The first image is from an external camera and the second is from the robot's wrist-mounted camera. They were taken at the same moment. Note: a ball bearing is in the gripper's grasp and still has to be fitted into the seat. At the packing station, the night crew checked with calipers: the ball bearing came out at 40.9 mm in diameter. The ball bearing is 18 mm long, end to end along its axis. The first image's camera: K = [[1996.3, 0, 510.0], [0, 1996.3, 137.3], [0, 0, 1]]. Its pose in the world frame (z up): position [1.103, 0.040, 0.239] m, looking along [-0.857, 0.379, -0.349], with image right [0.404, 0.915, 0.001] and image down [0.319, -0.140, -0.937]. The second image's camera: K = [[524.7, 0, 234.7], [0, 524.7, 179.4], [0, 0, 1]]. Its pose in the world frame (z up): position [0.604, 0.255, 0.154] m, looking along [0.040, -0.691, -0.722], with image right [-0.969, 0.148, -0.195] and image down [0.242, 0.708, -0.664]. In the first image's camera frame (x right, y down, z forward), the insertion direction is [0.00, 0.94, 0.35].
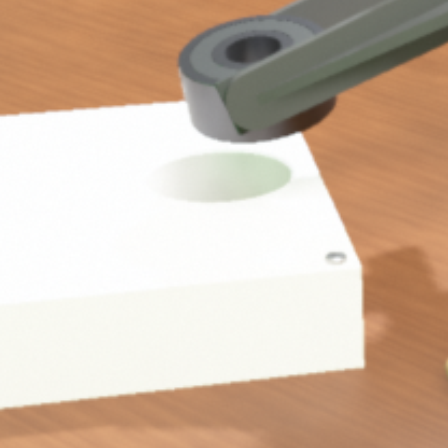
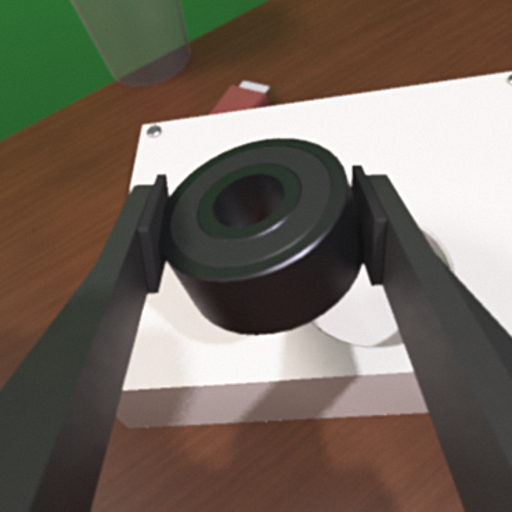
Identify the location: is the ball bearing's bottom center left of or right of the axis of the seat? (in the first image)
Right
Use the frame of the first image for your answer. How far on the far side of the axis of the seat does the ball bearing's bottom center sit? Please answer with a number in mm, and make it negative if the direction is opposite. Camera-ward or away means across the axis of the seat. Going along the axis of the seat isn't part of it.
-21.2
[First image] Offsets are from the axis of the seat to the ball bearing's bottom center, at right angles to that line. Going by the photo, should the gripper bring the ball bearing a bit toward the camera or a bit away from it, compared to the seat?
A bit away from the camera, 21.2 mm.
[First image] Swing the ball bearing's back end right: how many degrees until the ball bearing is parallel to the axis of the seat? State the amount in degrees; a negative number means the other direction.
7
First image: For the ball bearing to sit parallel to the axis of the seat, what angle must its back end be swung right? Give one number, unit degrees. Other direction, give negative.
7
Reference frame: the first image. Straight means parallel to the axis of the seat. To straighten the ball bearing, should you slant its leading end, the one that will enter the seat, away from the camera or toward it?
toward
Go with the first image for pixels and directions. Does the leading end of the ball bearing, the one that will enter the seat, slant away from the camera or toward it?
away
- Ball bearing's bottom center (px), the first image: (263, 105)
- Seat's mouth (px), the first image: (219, 174)
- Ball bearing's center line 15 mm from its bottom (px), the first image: (254, 57)
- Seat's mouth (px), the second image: (369, 271)
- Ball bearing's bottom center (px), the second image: (273, 255)
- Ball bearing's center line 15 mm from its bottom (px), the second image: (251, 208)
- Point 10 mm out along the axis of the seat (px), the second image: (369, 250)
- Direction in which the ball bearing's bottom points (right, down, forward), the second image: [0.34, 0.73, 0.59]
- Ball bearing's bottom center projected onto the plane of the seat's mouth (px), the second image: (288, 314)
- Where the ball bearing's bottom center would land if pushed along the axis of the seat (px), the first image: (267, 199)
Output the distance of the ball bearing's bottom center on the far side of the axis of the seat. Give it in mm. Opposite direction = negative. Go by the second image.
-10.6
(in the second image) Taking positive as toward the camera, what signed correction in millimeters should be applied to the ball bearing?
-10.6 mm
